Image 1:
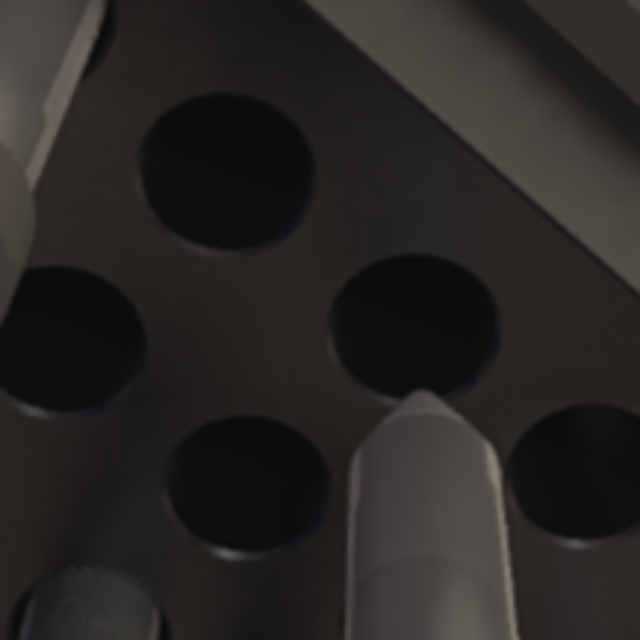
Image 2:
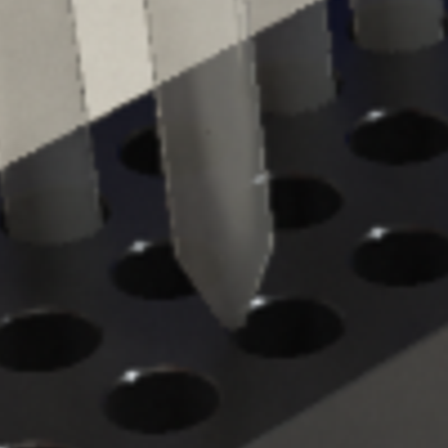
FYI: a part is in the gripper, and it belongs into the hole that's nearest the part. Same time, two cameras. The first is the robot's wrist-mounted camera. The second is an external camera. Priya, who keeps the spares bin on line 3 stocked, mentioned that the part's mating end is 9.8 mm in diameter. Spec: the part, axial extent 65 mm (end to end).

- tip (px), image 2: (232, 322)
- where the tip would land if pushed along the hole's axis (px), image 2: (233, 330)
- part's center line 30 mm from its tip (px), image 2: (202, 57)
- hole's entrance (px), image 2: (286, 325)
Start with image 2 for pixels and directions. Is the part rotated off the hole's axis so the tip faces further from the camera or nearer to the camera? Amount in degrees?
0°
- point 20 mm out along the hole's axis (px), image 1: (419, 499)
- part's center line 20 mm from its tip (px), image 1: (428, 584)
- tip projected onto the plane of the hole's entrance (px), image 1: (421, 398)
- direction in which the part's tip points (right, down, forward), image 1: [-0.03, -0.35, 0.94]
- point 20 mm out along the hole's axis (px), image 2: (268, 152)
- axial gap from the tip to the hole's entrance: 1.0 mm
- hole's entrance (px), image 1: (413, 331)
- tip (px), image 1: (421, 406)
